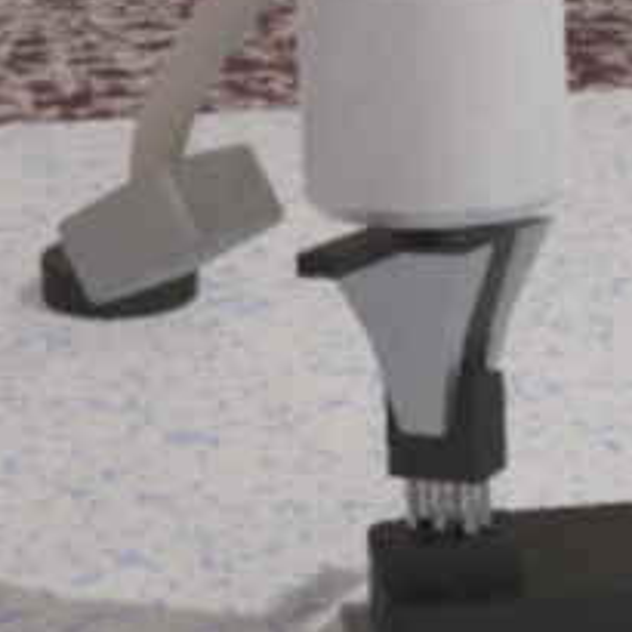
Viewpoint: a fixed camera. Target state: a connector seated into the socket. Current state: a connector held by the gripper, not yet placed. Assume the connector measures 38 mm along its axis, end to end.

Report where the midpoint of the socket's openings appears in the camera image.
x=458, y=527
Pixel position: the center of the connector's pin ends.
x=449, y=524
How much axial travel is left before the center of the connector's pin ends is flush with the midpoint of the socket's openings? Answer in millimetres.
3 mm
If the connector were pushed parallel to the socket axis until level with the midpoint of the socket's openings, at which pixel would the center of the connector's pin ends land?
x=449, y=534
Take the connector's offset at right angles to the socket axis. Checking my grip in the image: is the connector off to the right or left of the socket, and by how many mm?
Left, 2 mm
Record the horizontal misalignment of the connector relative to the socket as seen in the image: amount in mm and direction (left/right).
2 mm left
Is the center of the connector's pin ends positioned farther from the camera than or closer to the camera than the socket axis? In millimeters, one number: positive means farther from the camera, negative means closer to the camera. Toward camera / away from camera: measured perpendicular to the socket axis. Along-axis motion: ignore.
-4
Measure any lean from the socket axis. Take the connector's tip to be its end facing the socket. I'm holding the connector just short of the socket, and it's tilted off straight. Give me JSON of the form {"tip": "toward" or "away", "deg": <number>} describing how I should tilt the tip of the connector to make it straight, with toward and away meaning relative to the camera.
{"tip": "away", "deg": 7}
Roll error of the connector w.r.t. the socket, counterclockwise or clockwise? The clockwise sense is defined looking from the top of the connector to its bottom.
clockwise
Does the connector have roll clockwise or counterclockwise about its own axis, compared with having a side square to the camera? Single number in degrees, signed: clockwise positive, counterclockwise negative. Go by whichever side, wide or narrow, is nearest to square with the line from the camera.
26
